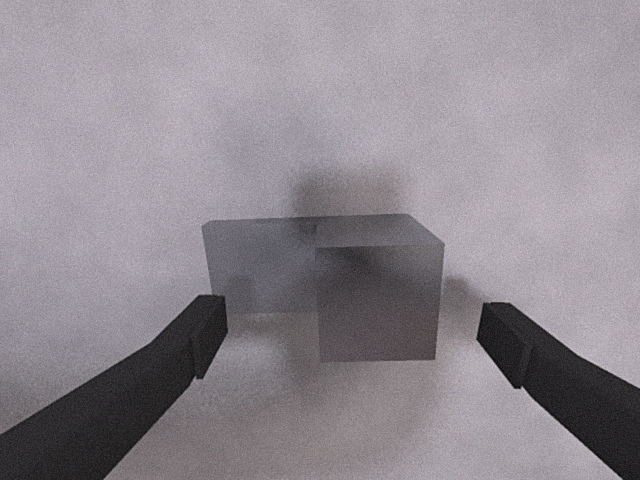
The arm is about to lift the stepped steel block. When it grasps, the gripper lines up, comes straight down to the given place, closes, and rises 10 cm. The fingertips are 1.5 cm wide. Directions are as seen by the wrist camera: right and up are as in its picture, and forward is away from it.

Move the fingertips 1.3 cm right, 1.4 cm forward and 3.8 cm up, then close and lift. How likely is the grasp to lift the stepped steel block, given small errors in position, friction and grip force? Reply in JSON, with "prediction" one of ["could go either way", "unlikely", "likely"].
{"prediction": "could go either way"}

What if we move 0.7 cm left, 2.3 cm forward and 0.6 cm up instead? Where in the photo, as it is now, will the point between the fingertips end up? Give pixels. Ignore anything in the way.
(331, 290)

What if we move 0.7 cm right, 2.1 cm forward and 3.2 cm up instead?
(362, 228)

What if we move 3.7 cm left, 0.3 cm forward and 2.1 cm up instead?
(249, 257)

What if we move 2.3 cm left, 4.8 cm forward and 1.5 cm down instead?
(296, 322)

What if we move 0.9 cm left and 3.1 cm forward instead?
(325, 299)

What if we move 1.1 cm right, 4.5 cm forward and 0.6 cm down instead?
(364, 306)

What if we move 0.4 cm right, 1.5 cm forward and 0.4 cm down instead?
(357, 317)
